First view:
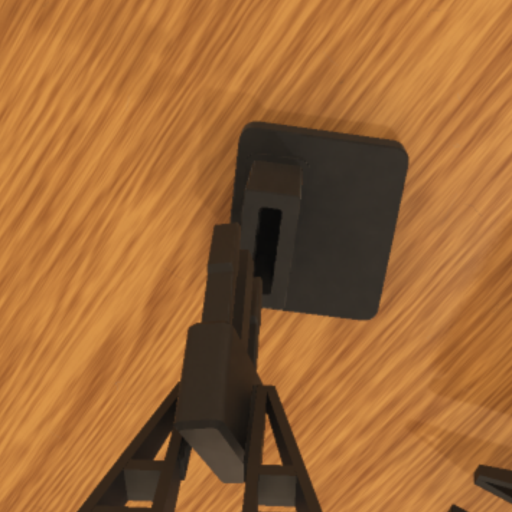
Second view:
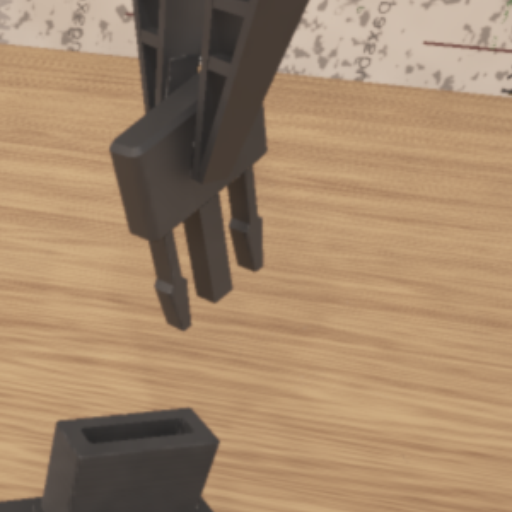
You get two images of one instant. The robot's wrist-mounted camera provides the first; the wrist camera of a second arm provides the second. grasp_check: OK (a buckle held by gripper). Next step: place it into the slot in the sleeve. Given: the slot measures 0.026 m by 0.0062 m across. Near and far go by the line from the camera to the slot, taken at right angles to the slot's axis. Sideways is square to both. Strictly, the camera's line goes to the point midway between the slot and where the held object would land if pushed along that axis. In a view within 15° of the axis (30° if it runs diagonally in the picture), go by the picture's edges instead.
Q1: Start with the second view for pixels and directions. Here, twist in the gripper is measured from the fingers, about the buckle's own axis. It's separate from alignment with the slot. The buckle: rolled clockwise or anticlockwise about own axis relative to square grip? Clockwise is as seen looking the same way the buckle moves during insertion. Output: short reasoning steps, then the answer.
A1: Across its tip, its midline runs from (174, 327) to (254, 261)
Square in the fingers, that would run from (167, 323) to (262, 265)
So it's rolled about 12° anticlockwise
So: Anticlockwise

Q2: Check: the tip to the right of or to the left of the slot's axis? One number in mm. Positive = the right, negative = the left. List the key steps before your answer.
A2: Tip at (214, 294), slot at (137, 430)
Gap along the axis ≈ 29.2 mm
Pushed straight in, it lands at (179, 413)
Its miss has a component of 35.5 px to the right
Scale that way ≈ 4.46 px/mm
Offset = 35.5 / 4.46 = 8.0 mm
So: 8.0

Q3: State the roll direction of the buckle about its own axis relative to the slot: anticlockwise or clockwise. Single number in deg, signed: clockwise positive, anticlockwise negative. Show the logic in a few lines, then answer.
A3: Across its tip, its midline runs from (174, 327) to (254, 261)
Matched to the slot, that would run from (165, 320) to (265, 268)
So it's rolled about 17° anticlockwise
So: -17

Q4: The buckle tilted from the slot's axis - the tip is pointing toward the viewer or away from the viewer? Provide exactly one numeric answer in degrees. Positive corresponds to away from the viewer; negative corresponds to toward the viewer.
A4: 20

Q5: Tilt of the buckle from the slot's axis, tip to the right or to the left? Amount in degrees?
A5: 20 degrees right

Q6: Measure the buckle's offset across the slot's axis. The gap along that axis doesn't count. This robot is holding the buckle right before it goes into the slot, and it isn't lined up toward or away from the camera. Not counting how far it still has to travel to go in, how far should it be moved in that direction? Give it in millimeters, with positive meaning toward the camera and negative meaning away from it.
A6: +11.4 mm

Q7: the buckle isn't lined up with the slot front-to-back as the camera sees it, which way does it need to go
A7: forward, toward the camera
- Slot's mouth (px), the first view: (265, 252)
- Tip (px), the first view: (239, 255)
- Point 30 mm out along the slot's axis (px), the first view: (255, 311)
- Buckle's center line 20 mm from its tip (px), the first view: (231, 338)
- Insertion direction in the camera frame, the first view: [0.00, -0.34, 0.94]
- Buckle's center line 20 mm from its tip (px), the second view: (201, 212)
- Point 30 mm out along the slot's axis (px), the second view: (170, 305)
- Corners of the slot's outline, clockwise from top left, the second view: (79, 428), (183, 417), (196, 432), (89, 443)
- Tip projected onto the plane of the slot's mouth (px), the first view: (252, 205)
